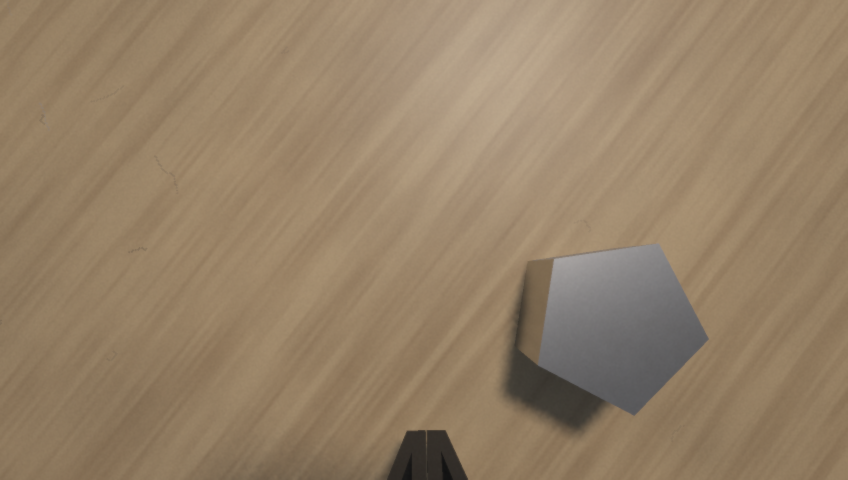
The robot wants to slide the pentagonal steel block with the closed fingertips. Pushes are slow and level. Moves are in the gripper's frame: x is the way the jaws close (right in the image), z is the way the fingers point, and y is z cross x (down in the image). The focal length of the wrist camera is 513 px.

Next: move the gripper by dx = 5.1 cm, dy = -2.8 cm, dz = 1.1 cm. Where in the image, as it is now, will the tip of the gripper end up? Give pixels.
[617, 334]

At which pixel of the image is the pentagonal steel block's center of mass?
[596, 317]

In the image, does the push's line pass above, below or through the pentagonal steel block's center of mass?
Below it

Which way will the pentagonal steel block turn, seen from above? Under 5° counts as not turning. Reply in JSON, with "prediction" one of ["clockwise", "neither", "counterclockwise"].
{"prediction": "counterclockwise"}
